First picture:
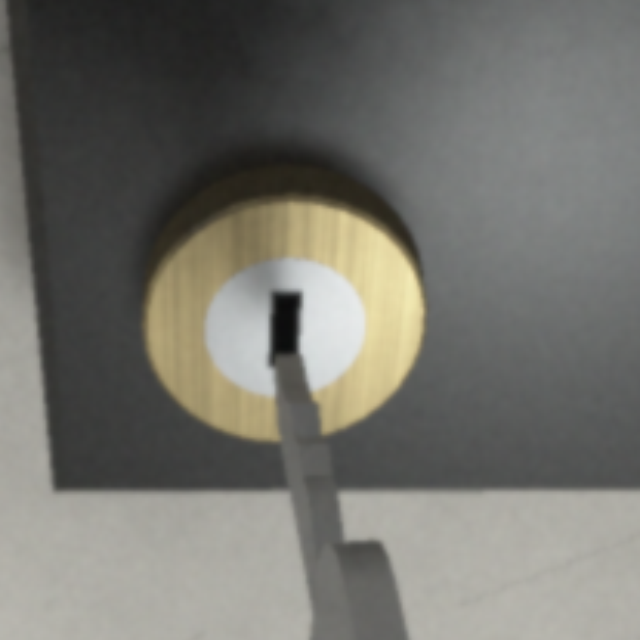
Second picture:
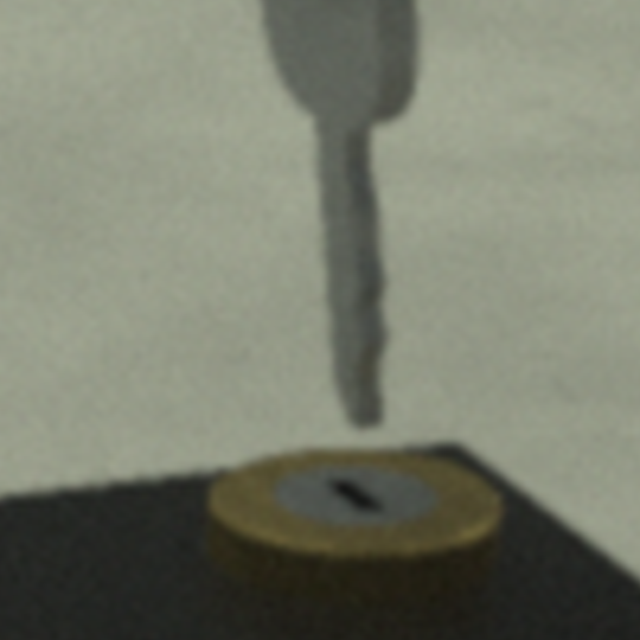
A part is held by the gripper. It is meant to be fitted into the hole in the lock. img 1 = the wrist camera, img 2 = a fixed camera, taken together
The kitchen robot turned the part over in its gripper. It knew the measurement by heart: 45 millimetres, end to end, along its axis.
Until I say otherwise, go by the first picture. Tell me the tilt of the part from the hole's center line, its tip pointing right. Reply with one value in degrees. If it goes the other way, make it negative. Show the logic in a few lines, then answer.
Tip at [288, 365]
20 mm back along its center line: [327, 563]
If it were straight, that would be at [298, 545]
The difference has a component of 27.8 px right
At about 14.63 px/mm, that's 27.8 / 14.63 = 1.9 mm
Its back end leans asin(1.9 / 20) = 5° that way, so its tip points left
=> -5
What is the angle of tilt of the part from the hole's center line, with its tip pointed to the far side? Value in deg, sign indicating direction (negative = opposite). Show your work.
Tip at [288, 365]
20 mm back along its center line: [327, 563]
If it were straight, that would be at [298, 545]
The difference has a component of 22.4 px to the far side
At about 10.91 px/mm, that's 22.4 / 10.91 = 2.1 mm
Its back end leans asin(2.1 / 20) = 6° that way, so its tip points to the near side
=> -6
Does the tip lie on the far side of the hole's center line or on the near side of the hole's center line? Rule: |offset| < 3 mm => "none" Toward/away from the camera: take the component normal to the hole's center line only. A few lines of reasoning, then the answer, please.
The first picture: tip at [288, 365], hole at [285, 329]
The second picture: tip at [366, 425], hole at [355, 496]
Let g be the gap along the axis, d the offset away from the first picture's camera, and s the offset to the right in the first picture
s ≈ 0.1 mm
In the first picture it looks 2.6 mm out along the axis: 0.57 g + 0.82 d = 2.6
In the second picture it looks 5.4 mm out along the axis: 0.94 g + 0.3 d - 0.18 s = 5.4
Solving: g = 6.1 mm, d = -1.1 mm
=> none
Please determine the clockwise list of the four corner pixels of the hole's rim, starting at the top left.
[270, 290], [303, 290], [298, 367], [267, 367]
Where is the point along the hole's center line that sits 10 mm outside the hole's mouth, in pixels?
[289, 409]
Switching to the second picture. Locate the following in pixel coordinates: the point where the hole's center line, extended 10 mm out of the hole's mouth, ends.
[363, 372]
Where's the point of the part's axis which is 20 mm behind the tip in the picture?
[348, 166]
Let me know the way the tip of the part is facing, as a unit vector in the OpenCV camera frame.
[0.13, 0.88, 0.45]
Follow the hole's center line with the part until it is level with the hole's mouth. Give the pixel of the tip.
[361, 501]
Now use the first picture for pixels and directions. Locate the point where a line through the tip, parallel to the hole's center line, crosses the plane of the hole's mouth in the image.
[285, 317]
